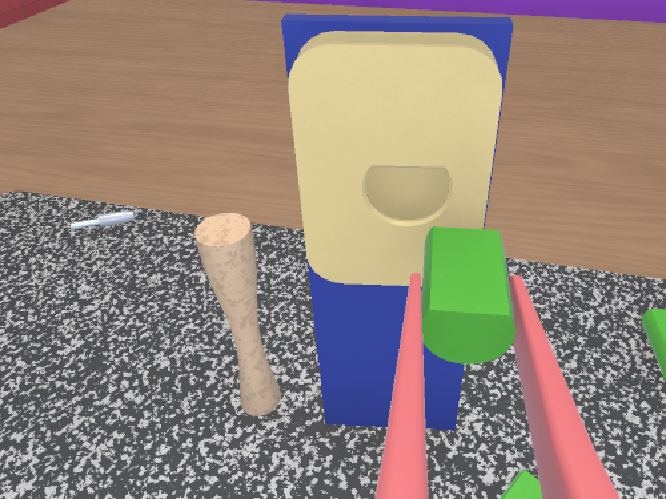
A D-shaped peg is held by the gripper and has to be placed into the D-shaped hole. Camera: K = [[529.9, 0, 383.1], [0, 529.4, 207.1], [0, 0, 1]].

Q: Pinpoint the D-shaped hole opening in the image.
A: [407, 190]
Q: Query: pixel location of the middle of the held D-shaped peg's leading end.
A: [463, 246]
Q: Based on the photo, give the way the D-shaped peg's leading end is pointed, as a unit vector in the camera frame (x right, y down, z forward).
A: [0.10, -0.56, 0.83]
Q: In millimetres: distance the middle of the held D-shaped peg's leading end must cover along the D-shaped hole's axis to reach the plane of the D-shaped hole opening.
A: 4.8 mm
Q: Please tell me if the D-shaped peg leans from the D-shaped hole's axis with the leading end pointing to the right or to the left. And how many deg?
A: 3° right
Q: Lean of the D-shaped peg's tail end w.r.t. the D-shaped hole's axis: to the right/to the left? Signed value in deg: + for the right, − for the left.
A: -3
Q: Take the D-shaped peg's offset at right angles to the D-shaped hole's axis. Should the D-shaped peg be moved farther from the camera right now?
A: No
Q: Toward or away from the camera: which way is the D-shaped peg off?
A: Away from the camera
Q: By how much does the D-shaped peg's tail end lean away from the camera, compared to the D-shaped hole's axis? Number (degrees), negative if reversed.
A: -2
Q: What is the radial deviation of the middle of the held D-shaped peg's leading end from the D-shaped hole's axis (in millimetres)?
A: 24.0
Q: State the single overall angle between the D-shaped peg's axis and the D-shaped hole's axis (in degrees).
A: 4
